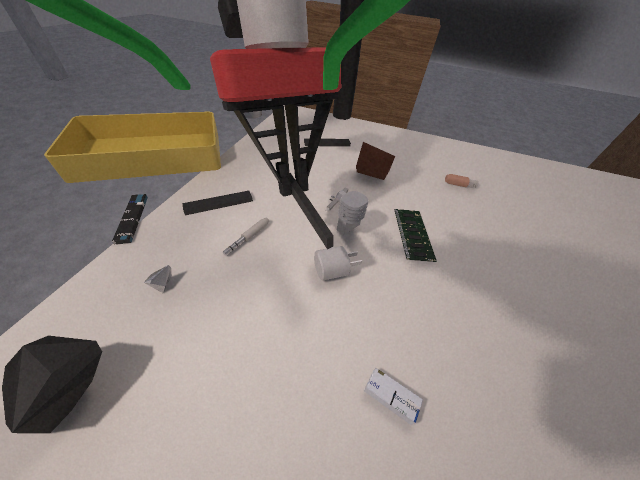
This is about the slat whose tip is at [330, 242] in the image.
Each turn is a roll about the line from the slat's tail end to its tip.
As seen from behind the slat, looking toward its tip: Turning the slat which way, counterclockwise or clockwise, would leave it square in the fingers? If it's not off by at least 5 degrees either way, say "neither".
counterclockwise
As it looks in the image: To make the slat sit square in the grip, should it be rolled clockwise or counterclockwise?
clockwise
